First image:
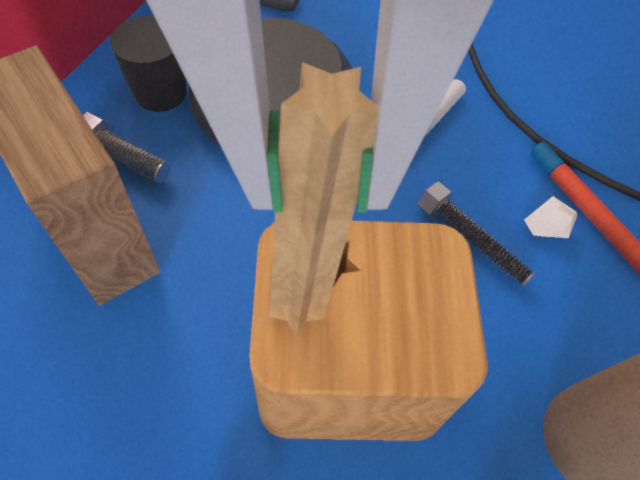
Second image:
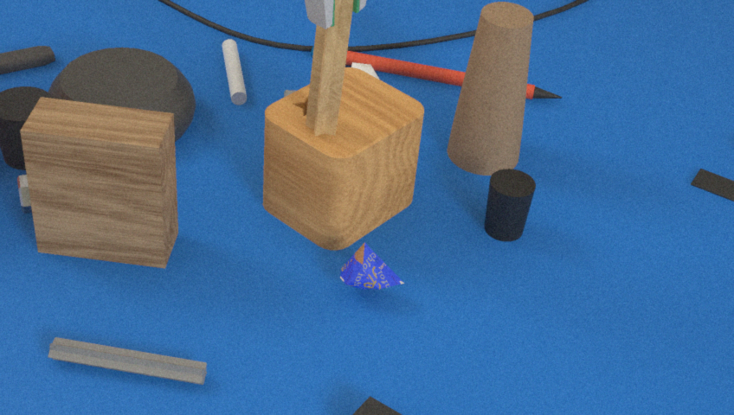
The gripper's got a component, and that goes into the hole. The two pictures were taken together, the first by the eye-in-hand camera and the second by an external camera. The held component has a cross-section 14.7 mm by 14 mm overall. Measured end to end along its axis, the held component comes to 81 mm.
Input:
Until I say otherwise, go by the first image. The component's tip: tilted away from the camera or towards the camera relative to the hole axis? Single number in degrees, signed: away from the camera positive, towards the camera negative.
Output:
0.8
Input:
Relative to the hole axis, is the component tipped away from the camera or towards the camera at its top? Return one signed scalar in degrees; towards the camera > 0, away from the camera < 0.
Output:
0.8
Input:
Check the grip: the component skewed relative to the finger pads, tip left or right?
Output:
left
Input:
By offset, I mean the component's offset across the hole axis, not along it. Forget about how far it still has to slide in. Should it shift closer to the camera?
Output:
No
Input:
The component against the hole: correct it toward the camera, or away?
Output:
away
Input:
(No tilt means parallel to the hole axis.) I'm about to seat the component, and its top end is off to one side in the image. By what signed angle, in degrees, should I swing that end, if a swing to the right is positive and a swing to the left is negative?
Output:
-3.2°
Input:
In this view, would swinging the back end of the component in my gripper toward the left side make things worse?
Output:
No
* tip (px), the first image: (297, 309)
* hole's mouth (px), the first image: (332, 260)
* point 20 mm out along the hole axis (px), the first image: (337, 223)
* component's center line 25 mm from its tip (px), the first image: (303, 267)
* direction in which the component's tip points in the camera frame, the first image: [-0.10, 0.49, 0.86]
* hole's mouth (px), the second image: (312, 106)
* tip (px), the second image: (322, 128)
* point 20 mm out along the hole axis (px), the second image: (314, 69)
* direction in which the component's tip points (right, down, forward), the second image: [-0.13, 0.79, 0.60]
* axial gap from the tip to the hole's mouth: 0.6 mm
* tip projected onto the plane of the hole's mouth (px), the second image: (322, 129)
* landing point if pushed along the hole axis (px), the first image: (296, 310)
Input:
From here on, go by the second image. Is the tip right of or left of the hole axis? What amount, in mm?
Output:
5.2 mm right
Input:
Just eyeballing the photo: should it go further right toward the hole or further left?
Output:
It should go further left.
